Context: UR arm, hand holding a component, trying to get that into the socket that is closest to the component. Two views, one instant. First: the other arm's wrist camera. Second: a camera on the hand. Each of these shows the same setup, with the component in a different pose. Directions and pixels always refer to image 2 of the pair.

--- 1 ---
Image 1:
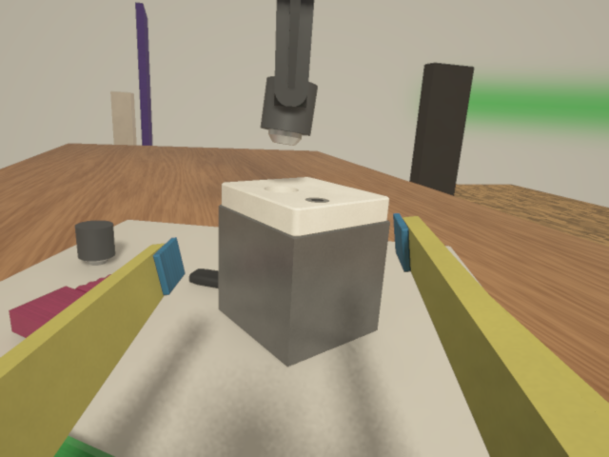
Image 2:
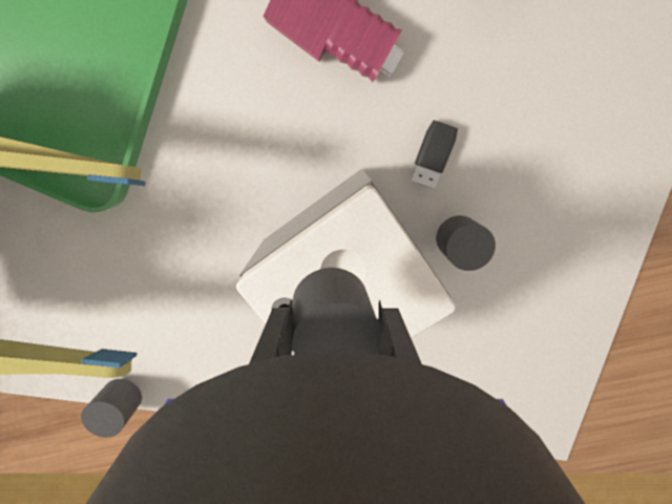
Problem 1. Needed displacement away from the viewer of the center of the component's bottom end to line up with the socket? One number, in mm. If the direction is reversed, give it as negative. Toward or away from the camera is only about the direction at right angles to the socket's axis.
-0.1
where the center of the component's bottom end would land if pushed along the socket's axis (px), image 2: [329, 271]
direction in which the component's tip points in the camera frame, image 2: [-0.10, -0.38, 0.92]

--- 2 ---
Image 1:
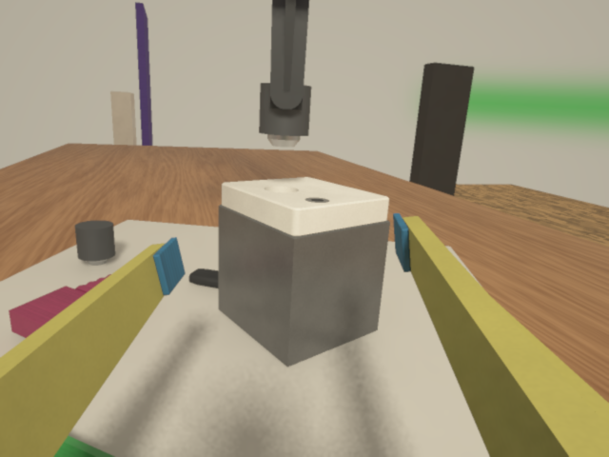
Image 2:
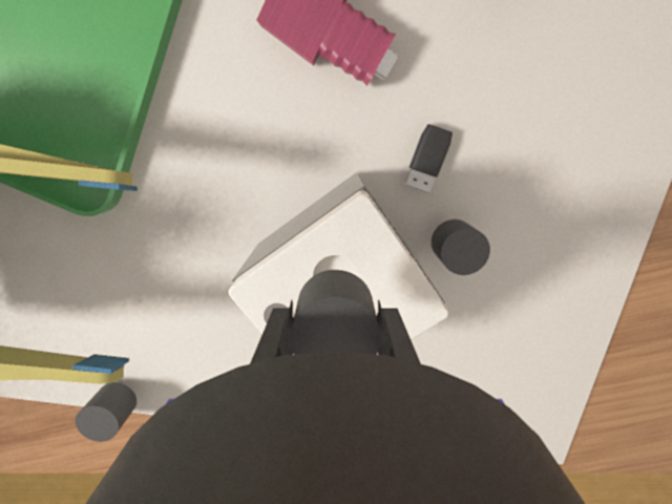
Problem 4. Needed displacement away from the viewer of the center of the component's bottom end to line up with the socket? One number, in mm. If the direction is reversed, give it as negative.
0.0
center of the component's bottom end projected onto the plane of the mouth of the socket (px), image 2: [335, 276]
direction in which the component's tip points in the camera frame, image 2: [0.00, -0.29, 0.96]
